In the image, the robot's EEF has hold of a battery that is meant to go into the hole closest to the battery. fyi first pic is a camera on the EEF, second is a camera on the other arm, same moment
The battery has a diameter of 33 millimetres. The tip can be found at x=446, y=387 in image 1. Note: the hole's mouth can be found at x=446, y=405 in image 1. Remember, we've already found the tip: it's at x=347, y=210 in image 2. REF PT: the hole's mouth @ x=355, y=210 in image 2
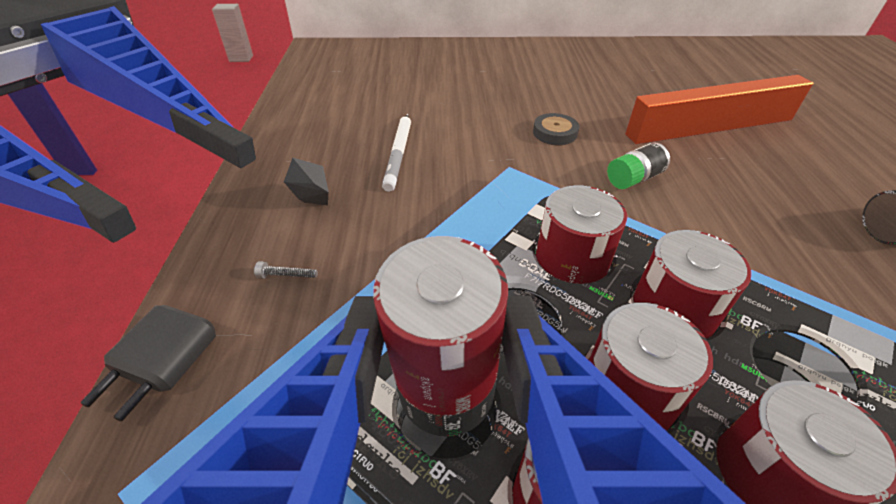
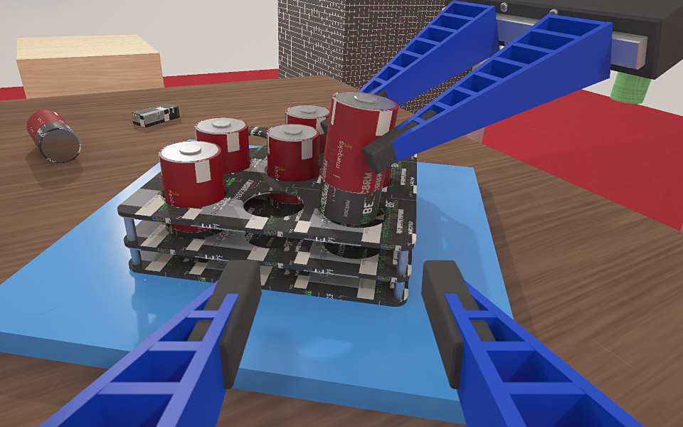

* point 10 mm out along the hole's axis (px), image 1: x=446, y=390
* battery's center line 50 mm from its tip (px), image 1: x=441, y=309
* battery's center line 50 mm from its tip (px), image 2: x=362, y=122
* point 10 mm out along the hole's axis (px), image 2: x=356, y=194
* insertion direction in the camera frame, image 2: [-0.05, 0.88, 0.48]
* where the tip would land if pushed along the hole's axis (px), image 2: x=346, y=212
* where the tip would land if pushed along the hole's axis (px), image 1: x=446, y=390
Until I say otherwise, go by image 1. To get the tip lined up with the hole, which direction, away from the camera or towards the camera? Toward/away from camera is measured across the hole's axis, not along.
towards
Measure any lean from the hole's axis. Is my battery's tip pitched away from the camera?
Yes.
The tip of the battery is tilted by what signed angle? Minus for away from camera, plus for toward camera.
-5°
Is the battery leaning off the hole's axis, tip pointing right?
yes
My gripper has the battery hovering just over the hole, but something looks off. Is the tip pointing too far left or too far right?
Too far right.
